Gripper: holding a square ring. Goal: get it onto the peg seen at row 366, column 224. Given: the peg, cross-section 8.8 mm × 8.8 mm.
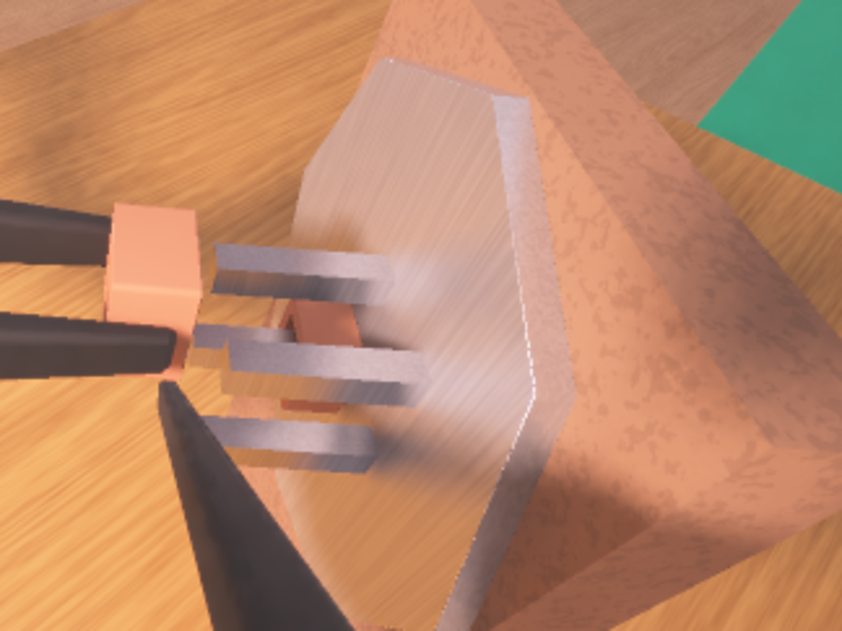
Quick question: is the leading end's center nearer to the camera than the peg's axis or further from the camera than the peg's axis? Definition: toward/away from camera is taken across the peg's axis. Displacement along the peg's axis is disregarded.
Nearer
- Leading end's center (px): (187, 295)
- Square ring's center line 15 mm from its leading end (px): (111, 289)
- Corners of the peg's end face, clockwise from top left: (226, 338), (230, 371), (221, 394), (218, 362)
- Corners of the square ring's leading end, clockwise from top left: (195, 207), (203, 294), (180, 383), (175, 297)
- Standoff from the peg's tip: 12.2 mm
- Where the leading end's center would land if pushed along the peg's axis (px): (250, 300)
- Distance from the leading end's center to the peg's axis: 22.8 mm
